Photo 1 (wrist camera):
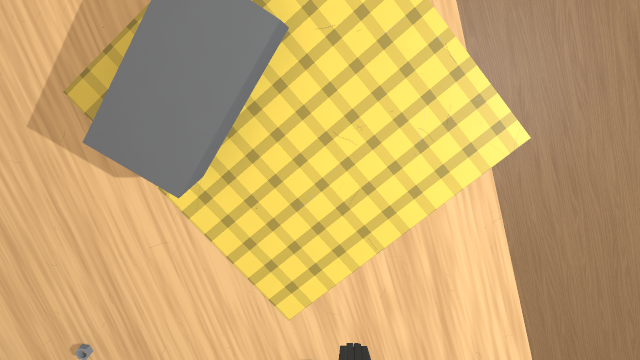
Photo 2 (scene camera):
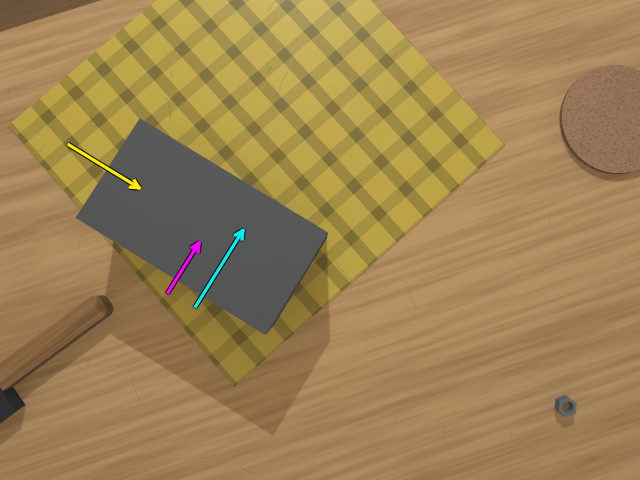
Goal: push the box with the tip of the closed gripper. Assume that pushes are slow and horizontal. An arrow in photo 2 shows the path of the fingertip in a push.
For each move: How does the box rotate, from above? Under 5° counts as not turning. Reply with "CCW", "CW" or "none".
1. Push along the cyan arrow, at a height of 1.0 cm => CCW
